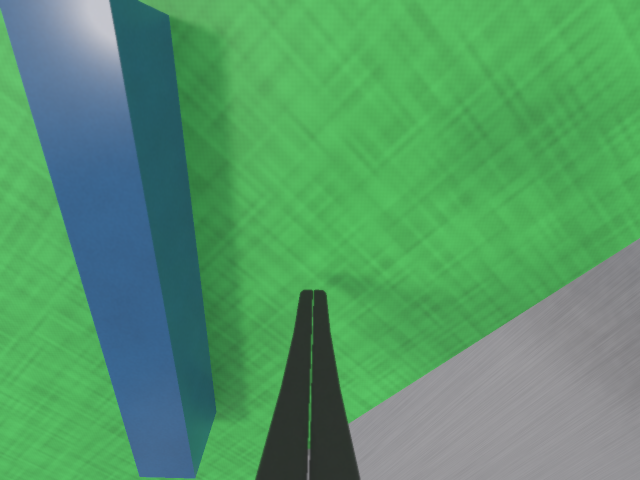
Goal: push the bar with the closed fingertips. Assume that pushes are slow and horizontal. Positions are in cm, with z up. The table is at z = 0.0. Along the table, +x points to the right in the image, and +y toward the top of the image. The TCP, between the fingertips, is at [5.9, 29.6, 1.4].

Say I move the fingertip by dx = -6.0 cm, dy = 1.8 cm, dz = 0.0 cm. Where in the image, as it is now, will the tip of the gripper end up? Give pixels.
[96, 239]

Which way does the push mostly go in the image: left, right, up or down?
left

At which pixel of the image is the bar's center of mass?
[151, 287]

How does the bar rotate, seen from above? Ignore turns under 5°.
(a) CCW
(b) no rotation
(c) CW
a
